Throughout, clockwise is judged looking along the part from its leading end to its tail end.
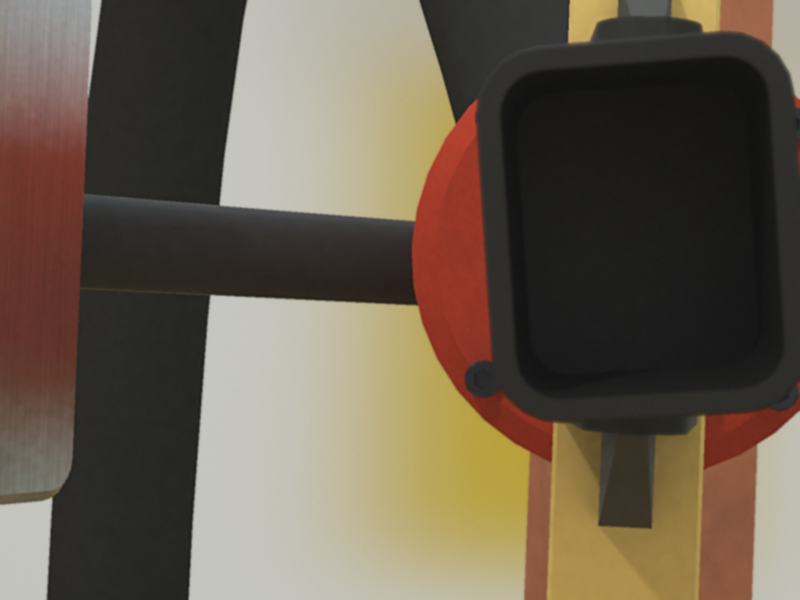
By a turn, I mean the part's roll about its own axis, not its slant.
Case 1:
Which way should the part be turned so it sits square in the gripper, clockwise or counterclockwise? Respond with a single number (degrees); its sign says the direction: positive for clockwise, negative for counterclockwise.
6
